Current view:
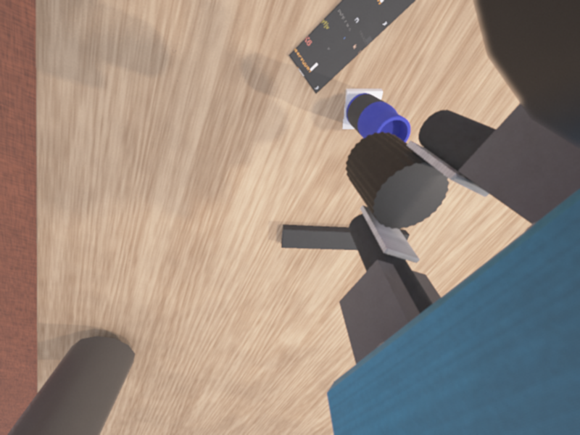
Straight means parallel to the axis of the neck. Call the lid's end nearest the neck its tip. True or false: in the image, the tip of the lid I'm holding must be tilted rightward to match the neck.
True
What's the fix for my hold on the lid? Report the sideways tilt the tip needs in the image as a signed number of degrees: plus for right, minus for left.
2.4°
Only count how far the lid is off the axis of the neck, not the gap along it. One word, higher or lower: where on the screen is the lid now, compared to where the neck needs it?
lower
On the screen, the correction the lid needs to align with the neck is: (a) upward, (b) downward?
(a) upward
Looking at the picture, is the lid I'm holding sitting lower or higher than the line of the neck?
lower
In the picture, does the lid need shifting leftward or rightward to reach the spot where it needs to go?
It needs shifting rightward.
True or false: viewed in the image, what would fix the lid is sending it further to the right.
True
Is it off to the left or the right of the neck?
left
